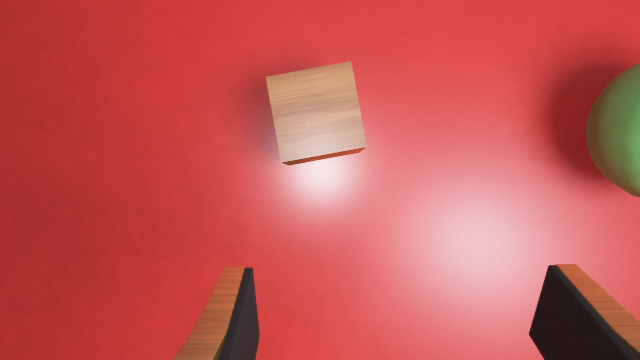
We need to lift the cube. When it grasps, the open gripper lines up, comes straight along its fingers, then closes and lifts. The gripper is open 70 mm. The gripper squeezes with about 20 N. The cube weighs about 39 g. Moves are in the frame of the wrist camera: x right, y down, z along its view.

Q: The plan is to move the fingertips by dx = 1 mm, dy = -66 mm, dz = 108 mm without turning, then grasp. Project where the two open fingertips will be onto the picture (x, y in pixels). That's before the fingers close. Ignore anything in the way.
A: (291, 113) and (425, 111)

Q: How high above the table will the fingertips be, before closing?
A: 16 mm

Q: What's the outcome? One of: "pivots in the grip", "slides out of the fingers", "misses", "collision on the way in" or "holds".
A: collision on the way in
